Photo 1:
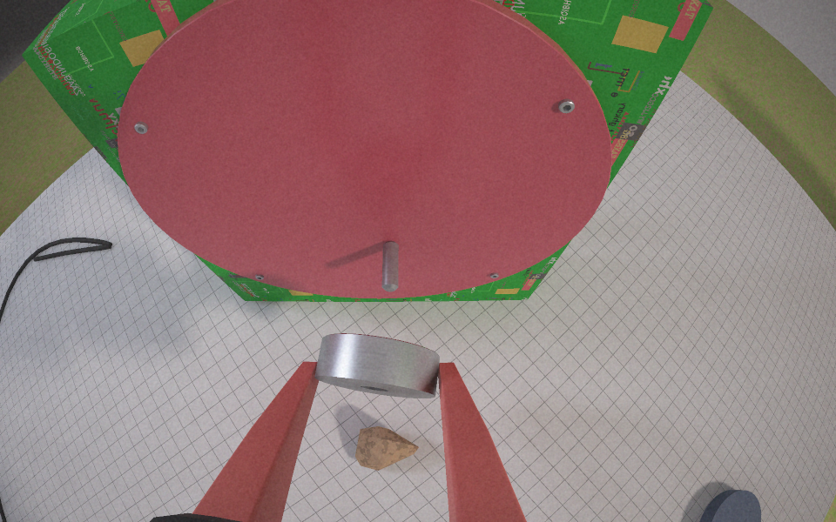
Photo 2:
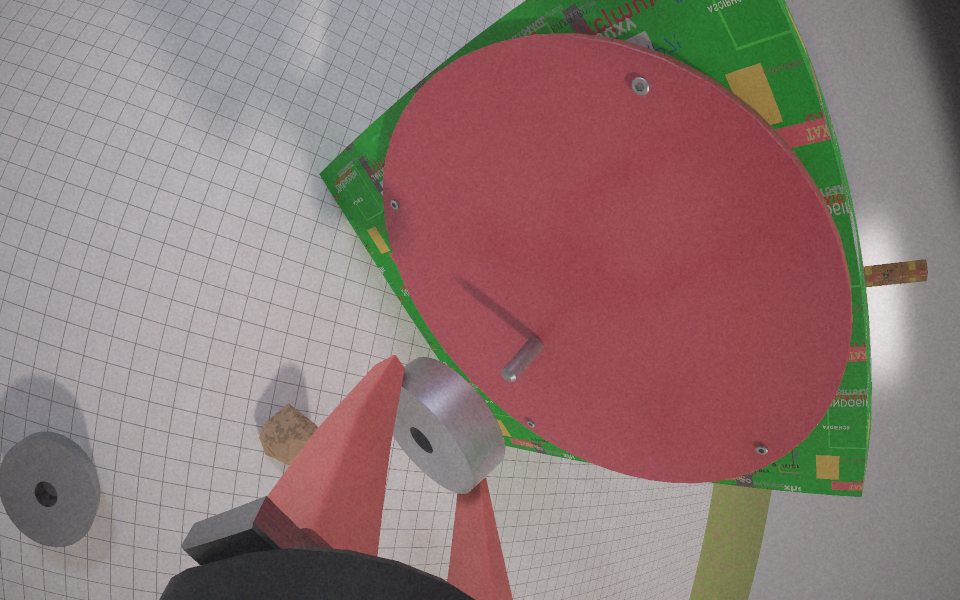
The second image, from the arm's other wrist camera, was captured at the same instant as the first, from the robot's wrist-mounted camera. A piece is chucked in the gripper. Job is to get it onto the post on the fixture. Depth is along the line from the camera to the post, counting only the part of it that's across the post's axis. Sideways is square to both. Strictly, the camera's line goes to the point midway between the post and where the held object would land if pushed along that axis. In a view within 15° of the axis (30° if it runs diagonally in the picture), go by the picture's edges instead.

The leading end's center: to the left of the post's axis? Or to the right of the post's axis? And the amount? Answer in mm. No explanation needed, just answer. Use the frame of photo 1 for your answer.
3.0 mm left
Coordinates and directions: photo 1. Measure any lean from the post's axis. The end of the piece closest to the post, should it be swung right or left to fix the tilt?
It should be swung left.
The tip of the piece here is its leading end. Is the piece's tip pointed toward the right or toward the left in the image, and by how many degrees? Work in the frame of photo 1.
Toward the right, 8°
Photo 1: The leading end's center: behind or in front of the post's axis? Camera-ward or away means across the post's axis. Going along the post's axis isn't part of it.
Behind
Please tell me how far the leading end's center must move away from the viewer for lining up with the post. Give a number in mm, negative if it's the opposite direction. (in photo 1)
-4.1
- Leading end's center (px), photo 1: [380, 350]
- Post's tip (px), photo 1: [390, 290]
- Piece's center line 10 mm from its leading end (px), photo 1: [376, 376]
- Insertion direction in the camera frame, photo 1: [-0.01, -0.91, 0.41]
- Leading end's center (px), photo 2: [454, 413]
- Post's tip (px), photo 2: [506, 377]
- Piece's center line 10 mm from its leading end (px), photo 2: [431, 432]
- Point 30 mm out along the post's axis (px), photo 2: [450, 440]
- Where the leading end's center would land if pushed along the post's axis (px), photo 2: [494, 369]
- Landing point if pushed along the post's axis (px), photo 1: [381, 293]
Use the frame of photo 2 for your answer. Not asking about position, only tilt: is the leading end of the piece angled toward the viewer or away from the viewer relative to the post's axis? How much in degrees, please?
4° away
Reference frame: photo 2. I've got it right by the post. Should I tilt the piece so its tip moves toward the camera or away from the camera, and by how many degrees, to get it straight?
Tip toward the camera, 4°
